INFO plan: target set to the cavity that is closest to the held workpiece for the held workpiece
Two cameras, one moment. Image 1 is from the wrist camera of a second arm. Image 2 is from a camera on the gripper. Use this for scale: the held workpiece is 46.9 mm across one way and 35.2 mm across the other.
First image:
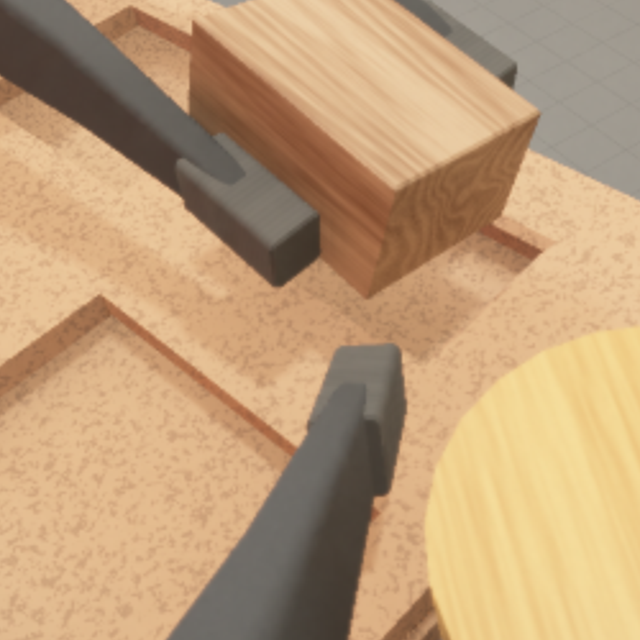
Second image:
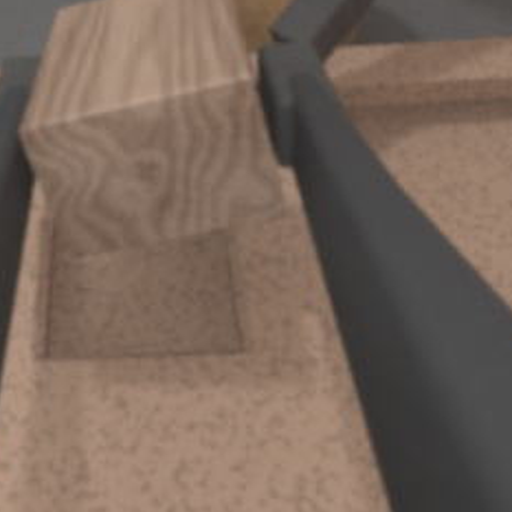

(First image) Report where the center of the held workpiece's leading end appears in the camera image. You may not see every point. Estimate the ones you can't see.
(346, 179)

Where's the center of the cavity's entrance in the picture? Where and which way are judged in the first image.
(397, 246)

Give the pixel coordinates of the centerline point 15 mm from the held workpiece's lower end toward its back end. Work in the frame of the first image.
(360, 115)

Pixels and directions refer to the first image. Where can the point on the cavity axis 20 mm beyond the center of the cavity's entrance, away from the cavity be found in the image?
(382, 171)

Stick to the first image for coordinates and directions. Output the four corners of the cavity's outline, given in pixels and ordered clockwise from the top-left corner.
(256, 248), (376, 156), (543, 244), (422, 356)

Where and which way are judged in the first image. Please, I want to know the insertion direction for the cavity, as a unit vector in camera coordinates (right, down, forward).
[0.09, 0.66, 0.74]

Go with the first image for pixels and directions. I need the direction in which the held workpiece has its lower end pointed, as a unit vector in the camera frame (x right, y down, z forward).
[-0.24, 0.64, 0.73]

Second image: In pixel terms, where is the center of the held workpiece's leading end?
(174, 157)

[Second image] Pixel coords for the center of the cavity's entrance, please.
(137, 236)

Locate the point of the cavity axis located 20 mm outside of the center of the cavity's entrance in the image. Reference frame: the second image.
(131, 171)

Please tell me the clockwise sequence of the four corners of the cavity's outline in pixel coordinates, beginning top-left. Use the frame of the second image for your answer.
(56, 154), (213, 145), (243, 343), (42, 351)

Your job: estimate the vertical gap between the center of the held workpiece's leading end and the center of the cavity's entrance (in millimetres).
23.7

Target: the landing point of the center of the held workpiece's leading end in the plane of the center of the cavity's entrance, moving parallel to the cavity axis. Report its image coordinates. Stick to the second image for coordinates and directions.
(177, 236)

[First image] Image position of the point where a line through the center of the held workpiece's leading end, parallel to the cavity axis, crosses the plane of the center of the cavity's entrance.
(368, 268)

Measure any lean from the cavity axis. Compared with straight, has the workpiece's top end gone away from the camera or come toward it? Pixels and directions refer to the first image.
Toward

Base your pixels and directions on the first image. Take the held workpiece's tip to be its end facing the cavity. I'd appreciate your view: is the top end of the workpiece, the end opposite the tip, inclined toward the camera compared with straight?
Yes

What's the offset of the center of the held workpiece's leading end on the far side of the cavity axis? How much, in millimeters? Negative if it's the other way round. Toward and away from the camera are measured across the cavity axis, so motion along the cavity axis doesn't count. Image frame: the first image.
-4.6

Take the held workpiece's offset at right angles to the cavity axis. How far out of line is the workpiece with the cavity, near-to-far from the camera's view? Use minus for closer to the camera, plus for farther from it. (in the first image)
-4.6 mm

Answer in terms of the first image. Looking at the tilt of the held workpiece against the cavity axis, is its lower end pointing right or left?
Left

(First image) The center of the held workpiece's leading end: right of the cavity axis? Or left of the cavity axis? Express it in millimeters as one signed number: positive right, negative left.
-6.7

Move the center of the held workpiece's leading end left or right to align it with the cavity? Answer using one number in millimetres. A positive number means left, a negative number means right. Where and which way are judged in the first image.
-6.7
